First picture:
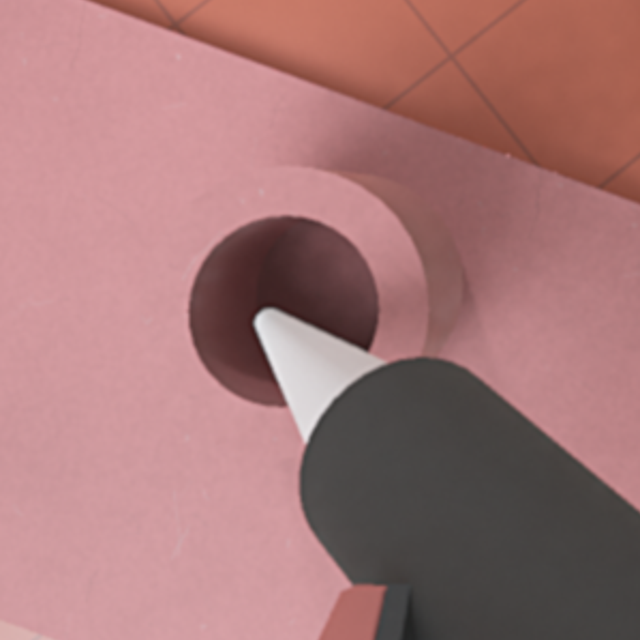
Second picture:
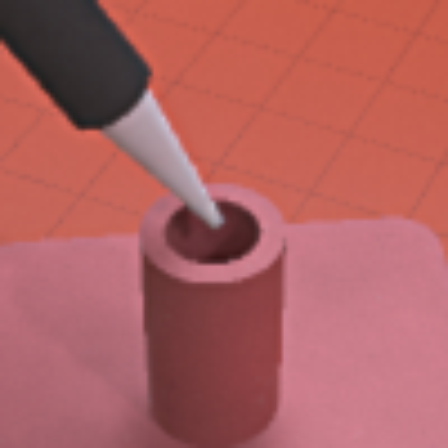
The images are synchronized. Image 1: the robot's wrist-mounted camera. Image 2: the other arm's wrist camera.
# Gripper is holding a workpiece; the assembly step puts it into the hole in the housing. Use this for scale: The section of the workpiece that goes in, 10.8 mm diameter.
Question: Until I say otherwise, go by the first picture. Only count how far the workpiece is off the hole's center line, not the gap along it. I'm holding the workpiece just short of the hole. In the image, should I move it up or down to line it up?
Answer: up
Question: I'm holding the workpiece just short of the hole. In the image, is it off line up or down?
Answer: down
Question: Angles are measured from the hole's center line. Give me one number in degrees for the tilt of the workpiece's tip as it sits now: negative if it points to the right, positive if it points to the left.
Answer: +28°
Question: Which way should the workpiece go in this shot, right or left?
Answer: It should go right.
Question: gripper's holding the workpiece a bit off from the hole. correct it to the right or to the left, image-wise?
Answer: to the right
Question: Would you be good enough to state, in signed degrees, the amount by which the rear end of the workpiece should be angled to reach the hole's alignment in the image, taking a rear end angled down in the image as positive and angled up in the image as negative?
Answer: -14°
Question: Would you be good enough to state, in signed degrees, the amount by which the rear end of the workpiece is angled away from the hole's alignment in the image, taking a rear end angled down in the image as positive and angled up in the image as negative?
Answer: +14°
